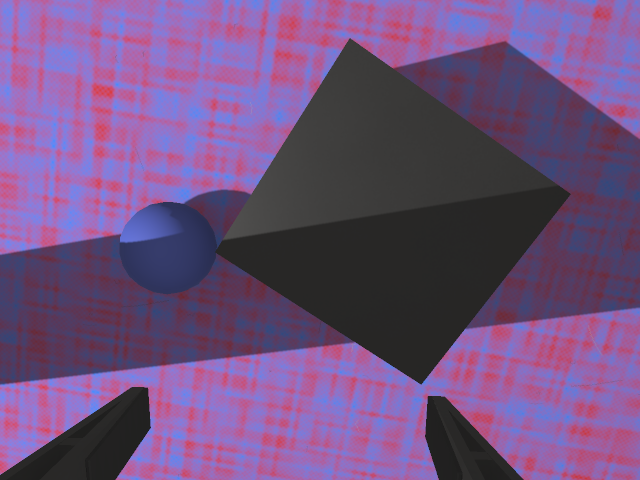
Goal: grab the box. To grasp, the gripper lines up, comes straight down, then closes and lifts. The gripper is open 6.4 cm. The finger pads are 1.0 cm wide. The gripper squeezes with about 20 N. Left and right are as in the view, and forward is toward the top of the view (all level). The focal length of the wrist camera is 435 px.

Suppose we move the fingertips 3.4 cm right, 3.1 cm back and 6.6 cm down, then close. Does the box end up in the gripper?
No.

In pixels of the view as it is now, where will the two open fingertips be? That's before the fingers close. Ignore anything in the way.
(311, 385) and (476, 390)

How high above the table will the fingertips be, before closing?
4.7 cm

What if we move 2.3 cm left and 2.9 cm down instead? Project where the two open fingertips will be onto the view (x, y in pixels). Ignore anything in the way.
(115, 350) and (328, 356)

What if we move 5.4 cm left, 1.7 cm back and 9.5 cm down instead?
(123, 322) and (262, 325)

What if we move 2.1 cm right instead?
(239, 409) and (520, 418)

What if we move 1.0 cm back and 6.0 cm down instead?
(218, 341) and (391, 345)

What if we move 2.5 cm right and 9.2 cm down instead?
(293, 289) and (440, 293)
